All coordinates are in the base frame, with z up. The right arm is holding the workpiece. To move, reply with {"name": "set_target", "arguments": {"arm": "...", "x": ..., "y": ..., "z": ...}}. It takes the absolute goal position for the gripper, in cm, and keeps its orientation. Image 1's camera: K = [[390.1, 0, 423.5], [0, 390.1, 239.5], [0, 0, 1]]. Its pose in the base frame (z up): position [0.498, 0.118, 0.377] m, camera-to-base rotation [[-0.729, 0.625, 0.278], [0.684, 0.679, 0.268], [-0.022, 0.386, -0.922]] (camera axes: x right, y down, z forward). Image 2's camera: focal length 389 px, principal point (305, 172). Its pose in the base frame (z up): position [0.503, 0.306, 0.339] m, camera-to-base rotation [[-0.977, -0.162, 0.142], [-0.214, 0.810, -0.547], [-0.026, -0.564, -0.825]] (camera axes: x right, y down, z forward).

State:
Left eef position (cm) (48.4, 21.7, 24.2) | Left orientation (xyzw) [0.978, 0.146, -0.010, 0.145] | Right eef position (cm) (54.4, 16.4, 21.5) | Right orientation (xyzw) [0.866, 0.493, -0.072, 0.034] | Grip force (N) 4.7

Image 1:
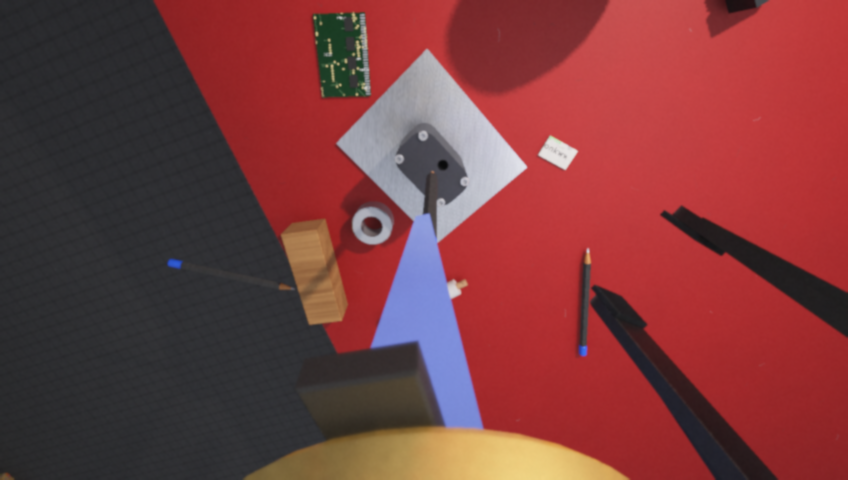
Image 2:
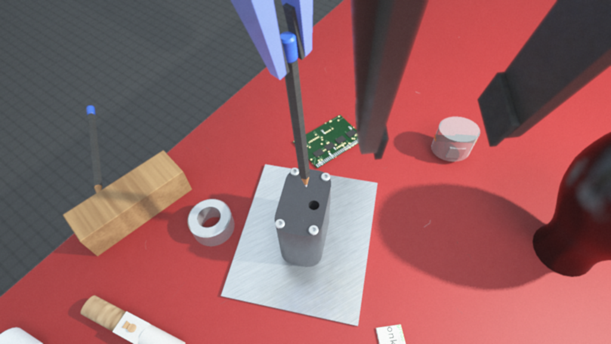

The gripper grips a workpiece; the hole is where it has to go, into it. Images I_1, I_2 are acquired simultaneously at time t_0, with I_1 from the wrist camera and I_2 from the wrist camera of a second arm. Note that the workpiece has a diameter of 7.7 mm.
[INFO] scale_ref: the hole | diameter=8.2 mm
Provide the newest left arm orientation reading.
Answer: [0.978, 0.146, -0.010, 0.145]
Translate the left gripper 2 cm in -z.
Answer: {"name": "set_target", "arguments": {"arm": "left", "x": 48.4, "y": 21.7, "z": 22.2}}
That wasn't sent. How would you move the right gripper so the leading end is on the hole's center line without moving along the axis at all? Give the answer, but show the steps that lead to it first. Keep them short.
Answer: Now at (54.4, 16.4, 21.5)
Move by (-0.6, 0.5, 0.0)
x: 54.4 - 0.6 = 53.8
y: 16.4 + 0.5 = 16.9
z: 21.5 + 0.0 = 21.5
Answer: {"name": "set_target", "arguments": {"arm": "right", "x": 53.8, "y": 16.9, "z": 21.5}}
